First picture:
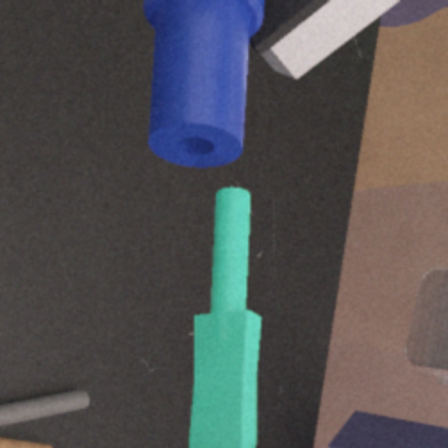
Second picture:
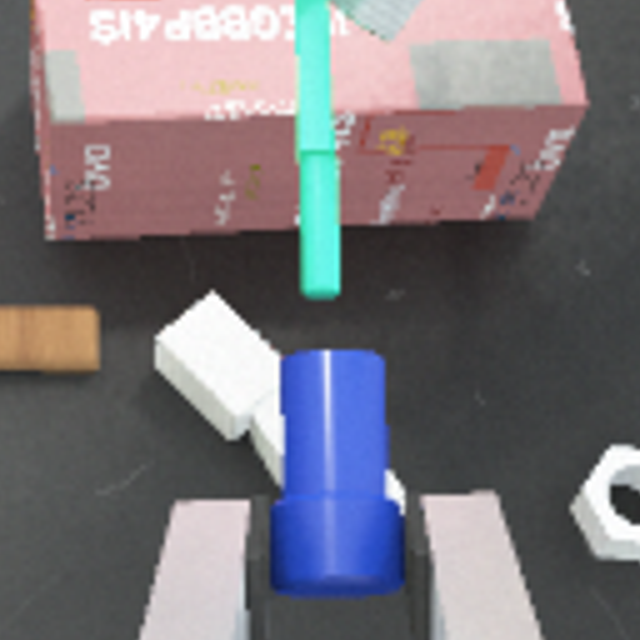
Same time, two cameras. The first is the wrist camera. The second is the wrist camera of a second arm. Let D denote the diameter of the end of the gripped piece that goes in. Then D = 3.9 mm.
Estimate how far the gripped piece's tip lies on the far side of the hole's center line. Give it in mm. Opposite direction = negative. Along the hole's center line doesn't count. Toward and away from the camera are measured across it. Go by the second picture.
-4.9

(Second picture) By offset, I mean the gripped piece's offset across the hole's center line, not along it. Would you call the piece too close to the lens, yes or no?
Yes

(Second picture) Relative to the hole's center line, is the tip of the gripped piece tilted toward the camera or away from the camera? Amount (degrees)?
Away, 1°

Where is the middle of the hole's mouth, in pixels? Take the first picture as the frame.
[195, 146]

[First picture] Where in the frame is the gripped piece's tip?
[233, 194]

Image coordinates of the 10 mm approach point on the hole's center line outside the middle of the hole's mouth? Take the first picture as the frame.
[190, 232]

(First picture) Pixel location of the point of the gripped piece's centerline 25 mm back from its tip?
[223, 415]

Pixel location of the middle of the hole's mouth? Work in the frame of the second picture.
[332, 362]

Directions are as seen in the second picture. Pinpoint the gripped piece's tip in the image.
[322, 292]

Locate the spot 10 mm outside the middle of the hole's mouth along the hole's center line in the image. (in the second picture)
[329, 269]

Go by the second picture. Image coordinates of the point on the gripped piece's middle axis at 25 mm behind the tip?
[313, 58]

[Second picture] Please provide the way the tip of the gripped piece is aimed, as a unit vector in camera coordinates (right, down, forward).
[0.04, 0.99, -0.12]

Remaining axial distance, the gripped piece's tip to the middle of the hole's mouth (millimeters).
6.1 mm

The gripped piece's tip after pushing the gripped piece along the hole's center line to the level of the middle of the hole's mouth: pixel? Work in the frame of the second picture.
[323, 350]

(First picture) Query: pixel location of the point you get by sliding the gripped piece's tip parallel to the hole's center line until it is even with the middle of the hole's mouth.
[236, 141]
